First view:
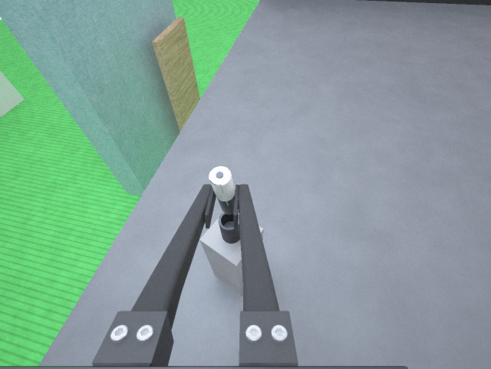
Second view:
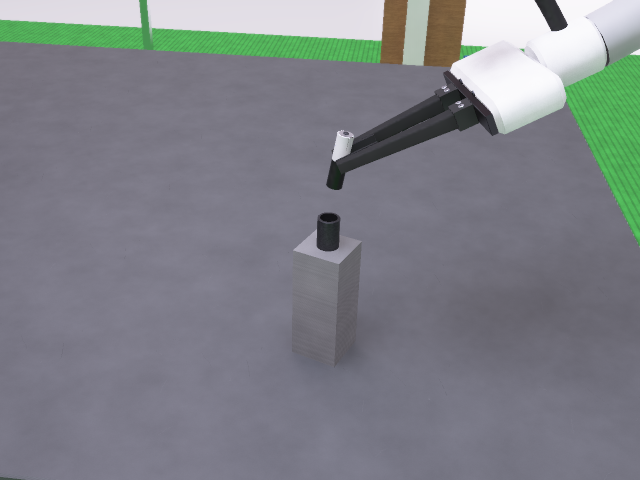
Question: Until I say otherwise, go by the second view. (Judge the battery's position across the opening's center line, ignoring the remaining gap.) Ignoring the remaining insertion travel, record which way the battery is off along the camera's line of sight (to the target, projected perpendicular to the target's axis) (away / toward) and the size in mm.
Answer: Away, 4 mm
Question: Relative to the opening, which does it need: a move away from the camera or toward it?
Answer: toward
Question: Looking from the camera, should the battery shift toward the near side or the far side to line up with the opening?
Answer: Near side
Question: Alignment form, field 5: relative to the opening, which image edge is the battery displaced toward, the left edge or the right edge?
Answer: Right edge
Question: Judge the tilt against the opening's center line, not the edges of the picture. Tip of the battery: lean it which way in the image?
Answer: Right
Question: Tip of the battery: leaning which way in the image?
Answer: Left
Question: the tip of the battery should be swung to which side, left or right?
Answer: right
